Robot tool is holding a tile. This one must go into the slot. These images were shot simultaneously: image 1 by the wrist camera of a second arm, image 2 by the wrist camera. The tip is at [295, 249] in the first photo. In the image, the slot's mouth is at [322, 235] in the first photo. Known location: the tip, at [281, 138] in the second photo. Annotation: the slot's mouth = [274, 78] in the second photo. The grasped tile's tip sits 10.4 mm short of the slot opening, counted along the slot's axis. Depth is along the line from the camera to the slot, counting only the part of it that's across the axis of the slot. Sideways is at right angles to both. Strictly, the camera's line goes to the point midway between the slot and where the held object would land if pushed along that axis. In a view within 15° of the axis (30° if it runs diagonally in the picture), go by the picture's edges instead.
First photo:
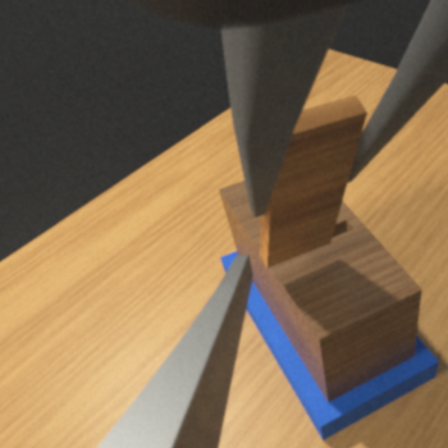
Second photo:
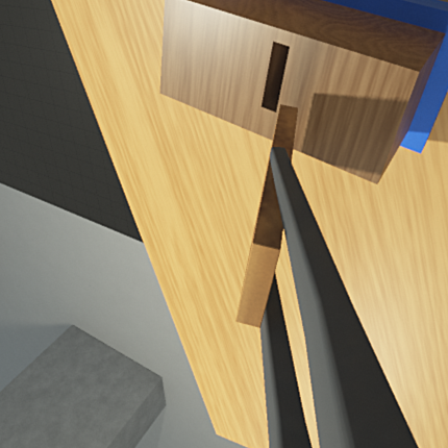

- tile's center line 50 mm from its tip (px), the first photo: [308, 169]
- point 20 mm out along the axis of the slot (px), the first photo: [318, 198]
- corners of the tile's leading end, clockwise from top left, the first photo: [259, 254], [322, 230], [330, 243], [267, 268]
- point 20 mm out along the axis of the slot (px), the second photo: [249, 96]
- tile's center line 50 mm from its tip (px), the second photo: [266, 227]
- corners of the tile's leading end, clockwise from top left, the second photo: [280, 103], [298, 107], [283, 170], [266, 166]
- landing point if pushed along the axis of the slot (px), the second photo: [293, 127]
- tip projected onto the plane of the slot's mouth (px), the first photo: [298, 267]
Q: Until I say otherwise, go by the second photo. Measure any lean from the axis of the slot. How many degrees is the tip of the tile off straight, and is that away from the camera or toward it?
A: 13°, away from the camera
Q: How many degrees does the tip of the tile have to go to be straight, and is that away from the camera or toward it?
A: 13°, toward the camera
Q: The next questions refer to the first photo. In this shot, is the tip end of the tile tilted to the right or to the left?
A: It's tilted to the left.
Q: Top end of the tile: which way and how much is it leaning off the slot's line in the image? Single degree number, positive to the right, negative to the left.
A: 9°
